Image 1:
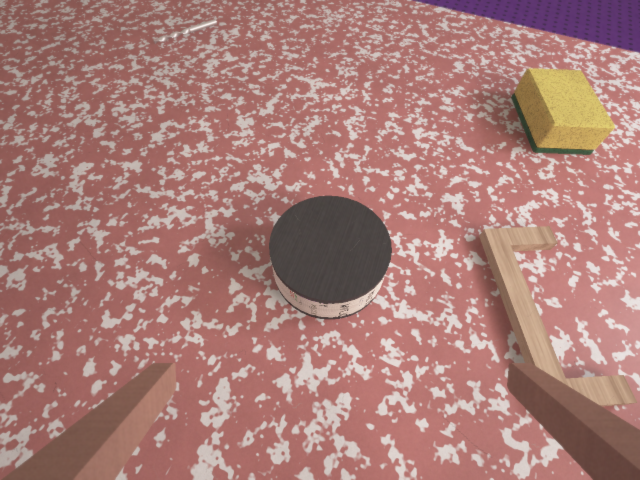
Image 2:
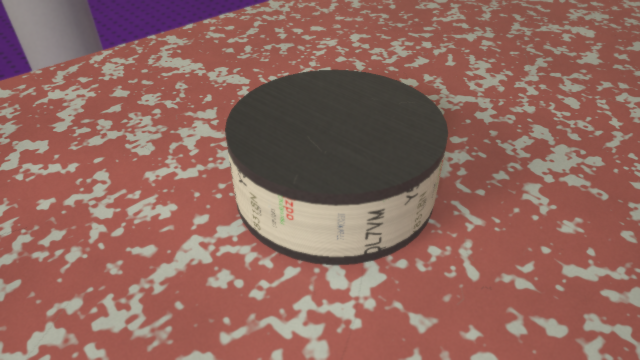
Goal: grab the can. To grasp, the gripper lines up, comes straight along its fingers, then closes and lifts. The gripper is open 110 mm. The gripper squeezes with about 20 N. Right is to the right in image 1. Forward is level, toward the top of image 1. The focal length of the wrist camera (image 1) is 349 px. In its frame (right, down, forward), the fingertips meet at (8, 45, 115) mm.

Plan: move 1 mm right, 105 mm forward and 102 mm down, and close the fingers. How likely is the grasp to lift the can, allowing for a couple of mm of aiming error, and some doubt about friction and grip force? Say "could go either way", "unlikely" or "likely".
likely

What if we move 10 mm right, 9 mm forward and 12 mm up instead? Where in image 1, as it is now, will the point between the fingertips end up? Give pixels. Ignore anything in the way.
(377, 335)

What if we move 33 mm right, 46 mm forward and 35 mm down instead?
(402, 290)

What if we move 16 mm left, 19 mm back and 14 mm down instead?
(294, 442)

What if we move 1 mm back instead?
(343, 378)

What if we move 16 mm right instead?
(392, 374)

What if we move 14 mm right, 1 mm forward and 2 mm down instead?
(385, 373)

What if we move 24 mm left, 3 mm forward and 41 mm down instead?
(281, 385)

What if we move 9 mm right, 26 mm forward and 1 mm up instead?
(366, 299)
